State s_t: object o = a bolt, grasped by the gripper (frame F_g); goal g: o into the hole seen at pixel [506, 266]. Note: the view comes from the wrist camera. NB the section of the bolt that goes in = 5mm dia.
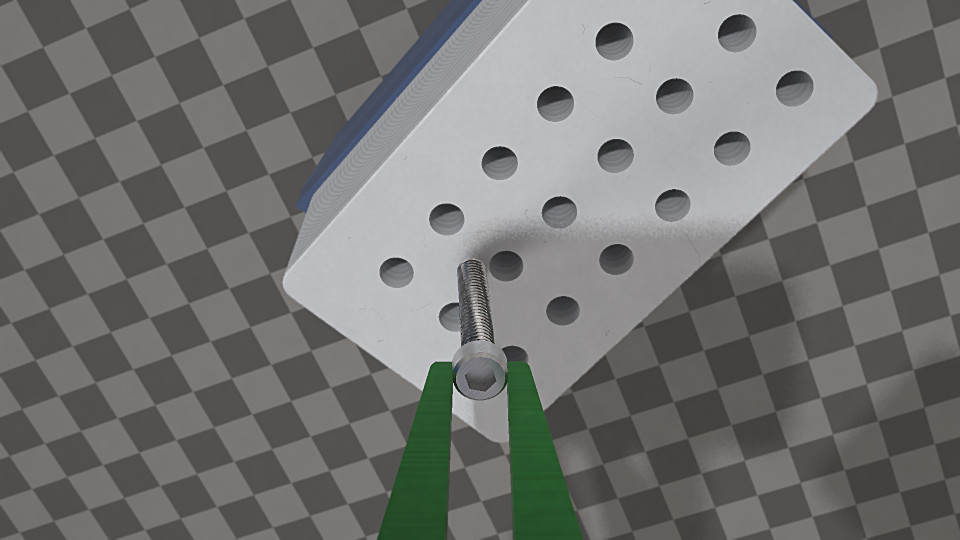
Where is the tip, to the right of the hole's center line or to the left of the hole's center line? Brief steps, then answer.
Tip at (471, 270), hole at (506, 266)
Gap along the axis ≈ 1.4 mm
Pushed straight in, it lands at (471, 266)
Its miss has a component of 34.2 px to the left
Scale that way ≈ 6.0 px/mm
Offset = 34.2 / 6.0 = 5.7 mm
=> Left

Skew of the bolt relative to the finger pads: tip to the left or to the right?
Left

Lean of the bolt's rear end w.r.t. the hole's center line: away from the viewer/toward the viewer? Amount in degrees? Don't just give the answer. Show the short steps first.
If it were straight, the bolt would be seen about 27° from end-on
It's seen about 26° from end-on
Its rear end leans 27 - 26 = 1° toward the viewer, so its tip points away from the viewer
=> Toward, 1°

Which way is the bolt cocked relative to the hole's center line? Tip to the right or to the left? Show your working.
Tip at (471, 270)
30 mm back along its center line: (479, 363)
If it were straight, that would be at (470, 368)
The difference has a component of 9.1 px to the right
At about 7.14 px/mm, that's 9.1 / 7.14 = 1.3 mm
Its rear end leans asin(1.3 / 30) = 2° that way, so its tip points to the left
=> Left
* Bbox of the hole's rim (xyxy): [488, 250, 523, 281]
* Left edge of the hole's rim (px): (488, 266)
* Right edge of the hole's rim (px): (523, 265)
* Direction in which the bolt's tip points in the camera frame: [-0.04, -0.43, 0.90]
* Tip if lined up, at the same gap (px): (506, 270)
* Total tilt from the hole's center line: 3°
